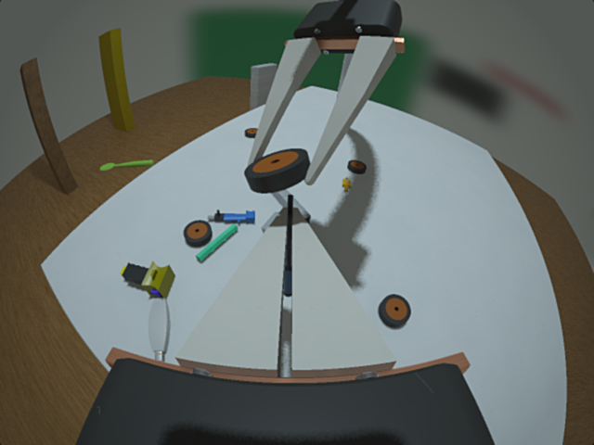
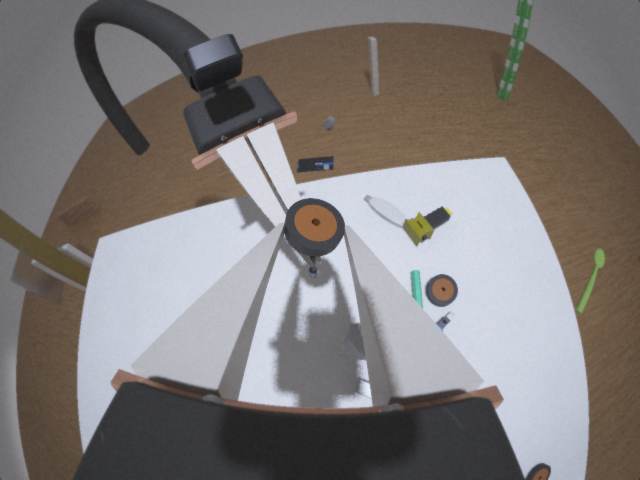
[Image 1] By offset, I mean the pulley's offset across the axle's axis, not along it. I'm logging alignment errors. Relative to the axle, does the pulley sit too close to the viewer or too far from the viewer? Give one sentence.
It sits too close to the viewer.
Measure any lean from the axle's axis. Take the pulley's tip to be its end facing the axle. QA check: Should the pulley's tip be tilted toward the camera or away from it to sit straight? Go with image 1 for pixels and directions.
The tip should be tilted 5° toward the camera.
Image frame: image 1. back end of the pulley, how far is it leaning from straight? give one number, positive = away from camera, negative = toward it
-5°
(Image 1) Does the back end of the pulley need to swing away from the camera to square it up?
Yes
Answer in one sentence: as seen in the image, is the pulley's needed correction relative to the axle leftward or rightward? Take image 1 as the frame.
Its needed correction is rightward.
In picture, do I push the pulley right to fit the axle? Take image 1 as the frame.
Yes
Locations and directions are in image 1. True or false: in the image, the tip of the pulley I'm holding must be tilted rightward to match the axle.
False
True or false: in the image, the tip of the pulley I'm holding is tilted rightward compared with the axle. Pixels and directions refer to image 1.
True
